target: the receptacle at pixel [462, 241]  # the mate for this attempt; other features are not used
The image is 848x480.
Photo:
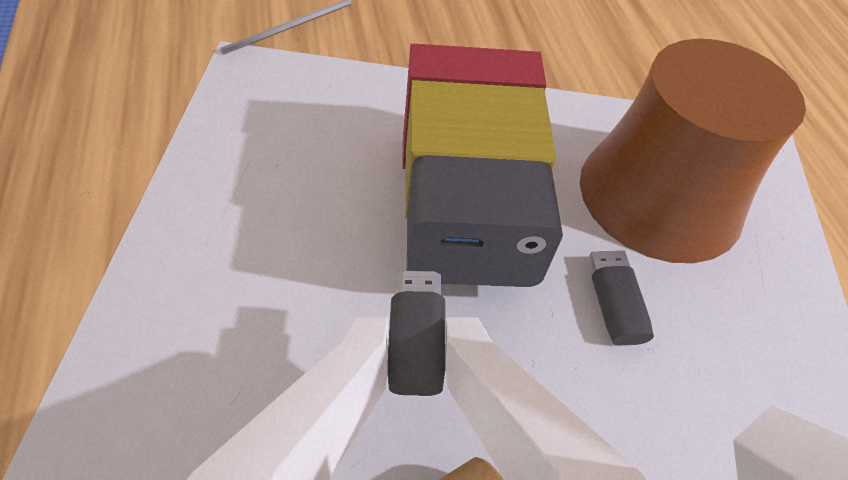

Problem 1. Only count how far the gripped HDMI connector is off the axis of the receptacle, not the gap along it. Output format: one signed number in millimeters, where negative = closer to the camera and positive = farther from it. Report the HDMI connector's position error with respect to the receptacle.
-1.9
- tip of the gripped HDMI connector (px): (418, 274)
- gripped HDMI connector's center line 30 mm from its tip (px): (416, 362)
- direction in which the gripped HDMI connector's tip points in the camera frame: [0.02, -0.82, 0.57]
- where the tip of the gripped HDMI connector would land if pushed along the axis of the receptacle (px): (418, 239)
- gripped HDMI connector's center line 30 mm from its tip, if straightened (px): (419, 362)
